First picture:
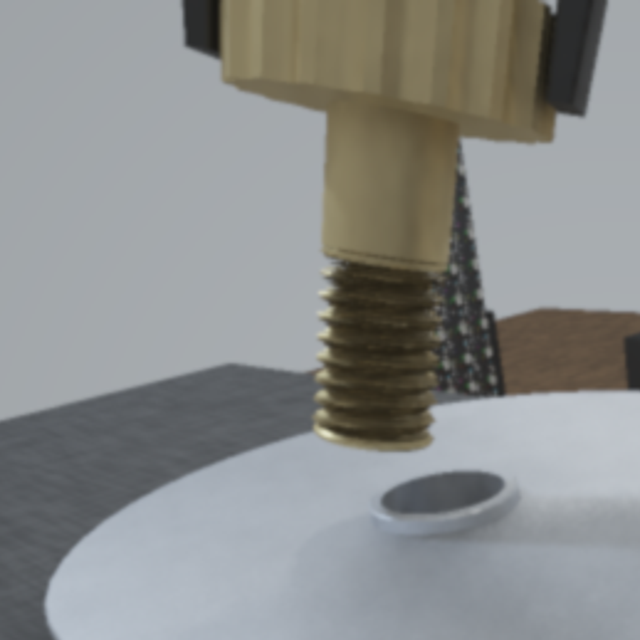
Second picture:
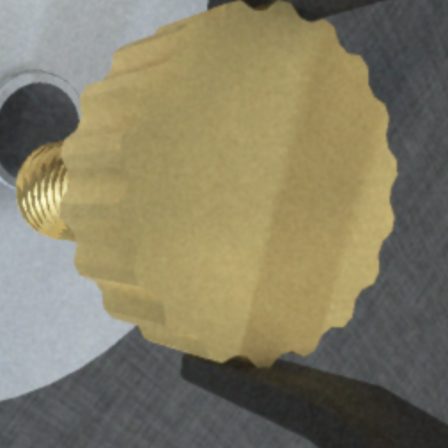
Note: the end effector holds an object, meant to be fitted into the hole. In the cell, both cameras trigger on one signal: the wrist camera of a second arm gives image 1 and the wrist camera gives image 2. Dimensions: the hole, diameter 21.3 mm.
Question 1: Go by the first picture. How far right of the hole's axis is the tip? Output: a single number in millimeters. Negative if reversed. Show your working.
Tip at (373, 438), hole at (443, 491)
Gap along the axis ≈ 10.1 mm
Pushed straight in, it lands at (385, 495)
Its miss has a component of 57.7 px left
Scale that way ≈ 5.96 px/mm
Offset = 57.7 / 5.96 = 9.7 mm
Final answer: -9.7

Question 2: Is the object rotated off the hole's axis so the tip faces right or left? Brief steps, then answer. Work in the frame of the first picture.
Tip at (373, 438)
50 mm back along its center line: (395, 107)
If it were straight, that would be at (304, 102)
The difference has a component of 88.9 px right
At about 6.97 px/mm, that's 88.9 / 6.97 = 12.8 mm
Its rear end leans asin(12.8 / 50) = 15° that way, so its tip points left
Final answer: Left

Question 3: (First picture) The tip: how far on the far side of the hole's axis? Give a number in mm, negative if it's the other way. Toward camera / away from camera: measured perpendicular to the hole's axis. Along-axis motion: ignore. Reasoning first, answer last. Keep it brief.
The first picture: tip at (373, 438), hole at (443, 491)
The second picture: tip at (57, 191), hole at (38, 133)
Let g be the gap along the axis, d the offset away from the first picture's camera, and s the offset to the right in the first picture
s ≈ -9.7 mm
In the first picture it looks 10.4 mm out along the axis: 0.95 g + 0.31 d + 0.01 s = 10.4
In the second picture it looks 7.3 mm out along the axis: 0.53 g - 0.73 d - 0.43 s = 7.3
Solving: g = 10.1 mm, d = 3.0 mm
Final answer: 3.0

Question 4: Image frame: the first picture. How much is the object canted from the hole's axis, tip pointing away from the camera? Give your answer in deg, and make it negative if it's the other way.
-2
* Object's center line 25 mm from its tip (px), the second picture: (119, 190)
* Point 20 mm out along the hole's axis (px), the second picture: (90, 151)
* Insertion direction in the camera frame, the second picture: [-0.57, -0.31, 0.76]
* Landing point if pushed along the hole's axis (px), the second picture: (33, 180)

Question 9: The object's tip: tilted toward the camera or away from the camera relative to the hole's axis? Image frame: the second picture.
Away

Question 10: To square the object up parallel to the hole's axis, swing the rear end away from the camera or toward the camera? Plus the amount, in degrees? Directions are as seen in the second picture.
10° away

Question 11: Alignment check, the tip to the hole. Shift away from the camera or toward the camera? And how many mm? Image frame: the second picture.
2.9 mm toward
